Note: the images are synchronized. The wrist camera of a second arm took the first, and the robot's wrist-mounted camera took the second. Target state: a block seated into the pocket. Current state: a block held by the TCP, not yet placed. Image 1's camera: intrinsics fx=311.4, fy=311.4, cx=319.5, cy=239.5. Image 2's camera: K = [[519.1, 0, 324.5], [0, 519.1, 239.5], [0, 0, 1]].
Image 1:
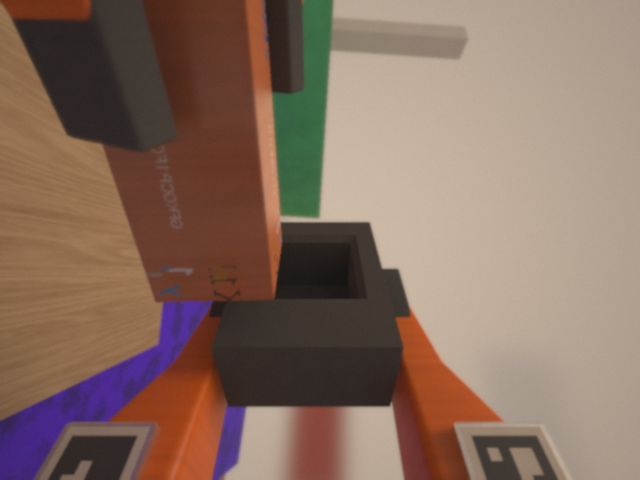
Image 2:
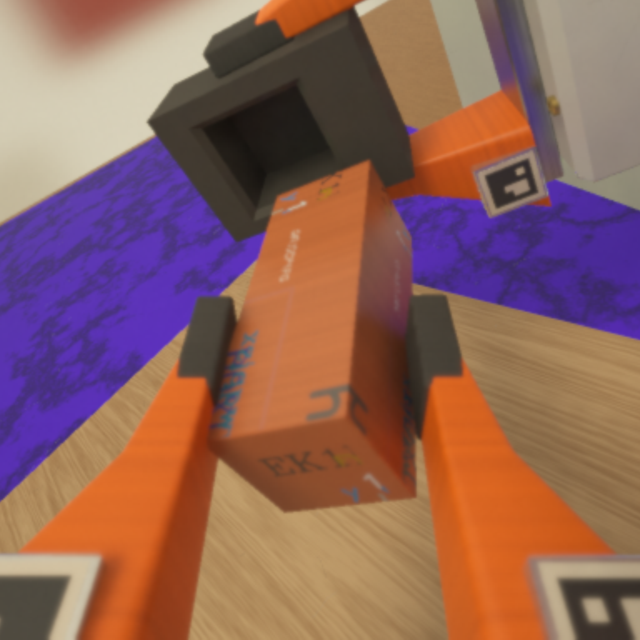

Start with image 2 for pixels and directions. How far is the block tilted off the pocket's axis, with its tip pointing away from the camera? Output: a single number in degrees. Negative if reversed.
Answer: -2

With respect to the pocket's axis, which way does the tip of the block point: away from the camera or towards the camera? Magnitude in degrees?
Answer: 2° towards

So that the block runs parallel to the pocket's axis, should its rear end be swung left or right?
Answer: right

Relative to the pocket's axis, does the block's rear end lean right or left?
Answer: left

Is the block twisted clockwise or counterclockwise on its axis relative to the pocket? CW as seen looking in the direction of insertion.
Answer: counterclockwise

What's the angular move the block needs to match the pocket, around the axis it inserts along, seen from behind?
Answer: 2 degrees clockwise

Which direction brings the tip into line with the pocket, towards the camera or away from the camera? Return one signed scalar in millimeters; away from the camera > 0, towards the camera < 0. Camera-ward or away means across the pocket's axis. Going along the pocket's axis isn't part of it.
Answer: -11

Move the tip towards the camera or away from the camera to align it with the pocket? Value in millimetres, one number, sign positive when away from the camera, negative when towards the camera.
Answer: -11

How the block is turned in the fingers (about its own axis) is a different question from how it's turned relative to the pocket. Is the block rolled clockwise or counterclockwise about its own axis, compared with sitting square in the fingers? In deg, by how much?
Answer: 27° counterclockwise
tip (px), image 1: [228, 268]
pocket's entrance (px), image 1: [308, 262]
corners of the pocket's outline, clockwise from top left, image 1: [269, 237], [350, 237], [359, 293], [255, 293]
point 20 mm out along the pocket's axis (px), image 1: [307, 203]
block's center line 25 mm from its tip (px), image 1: [211, 176]
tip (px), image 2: [345, 216]
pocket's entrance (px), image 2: [274, 156]
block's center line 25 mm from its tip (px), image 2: [336, 283]
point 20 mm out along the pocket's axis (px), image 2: [262, 200]
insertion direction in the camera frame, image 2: [0.06, -0.63, 0.78]
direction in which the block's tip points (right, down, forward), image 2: [0.11, -0.64, 0.76]
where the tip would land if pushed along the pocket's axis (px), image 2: [346, 202]
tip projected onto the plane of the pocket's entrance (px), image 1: [231, 286]
